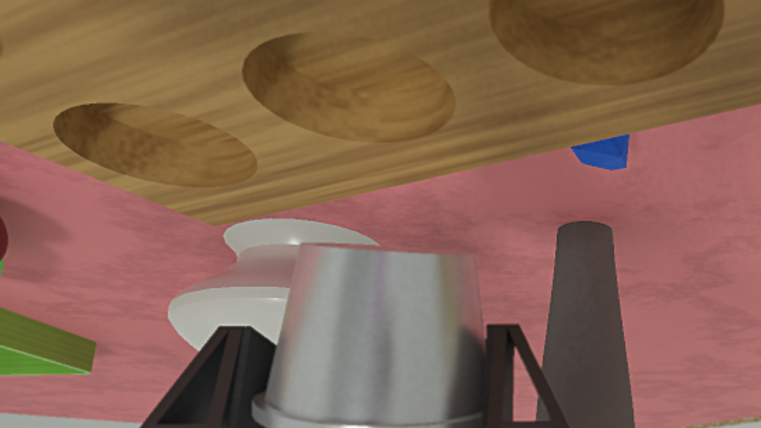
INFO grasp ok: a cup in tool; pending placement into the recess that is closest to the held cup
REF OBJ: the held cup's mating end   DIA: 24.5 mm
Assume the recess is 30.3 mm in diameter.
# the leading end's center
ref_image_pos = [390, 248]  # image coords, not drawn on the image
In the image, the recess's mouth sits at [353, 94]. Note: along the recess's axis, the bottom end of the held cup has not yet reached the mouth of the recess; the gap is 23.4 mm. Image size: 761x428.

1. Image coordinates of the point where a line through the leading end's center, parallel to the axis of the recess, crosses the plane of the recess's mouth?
[401, 106]

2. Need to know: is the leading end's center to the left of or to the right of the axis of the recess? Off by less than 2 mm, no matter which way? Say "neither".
Right

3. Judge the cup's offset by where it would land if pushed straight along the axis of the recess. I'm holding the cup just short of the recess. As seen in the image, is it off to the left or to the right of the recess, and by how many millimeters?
To the right, 7.1 mm

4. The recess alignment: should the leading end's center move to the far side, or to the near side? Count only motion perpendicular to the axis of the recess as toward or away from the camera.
Near side

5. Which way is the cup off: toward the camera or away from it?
Away from the camera, 1.4 mm.

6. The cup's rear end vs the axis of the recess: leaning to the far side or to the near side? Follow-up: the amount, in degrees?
Far side, 22 degrees

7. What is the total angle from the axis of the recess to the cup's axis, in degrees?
22 degrees
